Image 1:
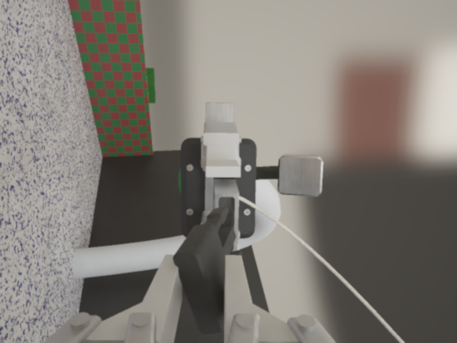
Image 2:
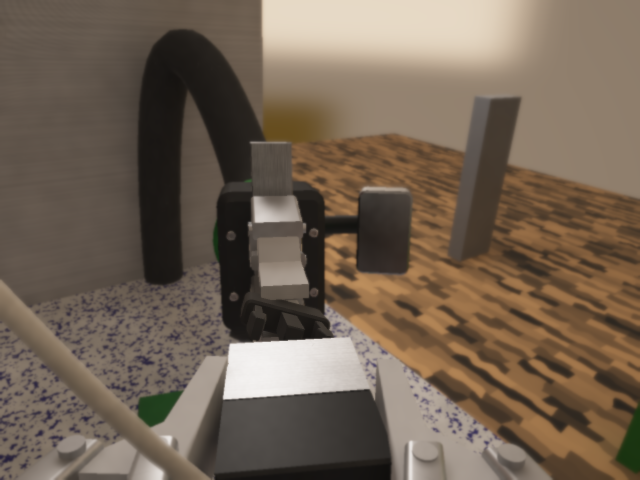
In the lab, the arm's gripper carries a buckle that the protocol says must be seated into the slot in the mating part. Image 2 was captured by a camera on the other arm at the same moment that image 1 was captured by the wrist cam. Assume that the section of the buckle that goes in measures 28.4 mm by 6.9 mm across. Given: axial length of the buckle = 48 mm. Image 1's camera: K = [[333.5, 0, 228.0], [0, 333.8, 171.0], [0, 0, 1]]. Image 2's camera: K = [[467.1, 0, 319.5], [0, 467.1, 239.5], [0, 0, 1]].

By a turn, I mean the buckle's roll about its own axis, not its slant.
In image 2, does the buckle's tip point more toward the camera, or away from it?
toward
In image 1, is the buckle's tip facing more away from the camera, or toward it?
away
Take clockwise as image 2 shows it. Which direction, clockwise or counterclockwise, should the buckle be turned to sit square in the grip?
counterclockwise
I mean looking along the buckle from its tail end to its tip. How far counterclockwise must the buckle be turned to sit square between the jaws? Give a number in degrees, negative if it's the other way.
-18
